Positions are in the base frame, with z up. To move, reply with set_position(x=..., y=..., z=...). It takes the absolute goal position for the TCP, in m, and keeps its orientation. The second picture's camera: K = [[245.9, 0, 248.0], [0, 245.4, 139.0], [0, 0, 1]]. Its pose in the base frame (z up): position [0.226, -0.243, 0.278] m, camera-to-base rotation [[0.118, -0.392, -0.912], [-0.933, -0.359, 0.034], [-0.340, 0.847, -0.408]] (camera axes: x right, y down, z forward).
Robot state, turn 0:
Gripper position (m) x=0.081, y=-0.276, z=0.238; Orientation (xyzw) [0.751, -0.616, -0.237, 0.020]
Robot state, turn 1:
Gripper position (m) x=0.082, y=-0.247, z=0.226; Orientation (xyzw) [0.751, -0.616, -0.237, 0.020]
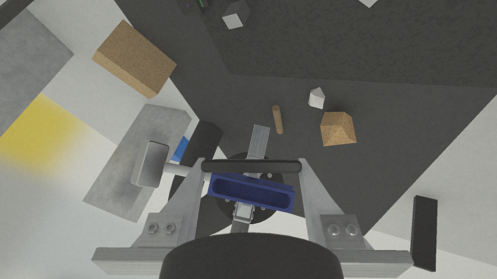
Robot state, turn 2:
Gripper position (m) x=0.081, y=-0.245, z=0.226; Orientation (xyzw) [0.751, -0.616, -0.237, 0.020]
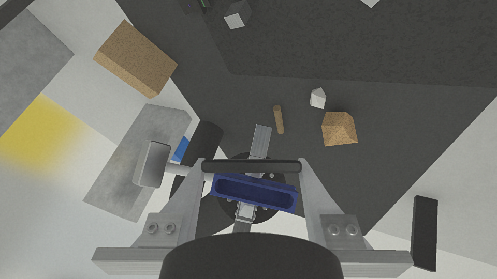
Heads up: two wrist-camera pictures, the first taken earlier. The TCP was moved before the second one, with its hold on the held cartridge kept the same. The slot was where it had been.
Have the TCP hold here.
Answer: set_position(x=0.081, y=-0.245, z=0.226)
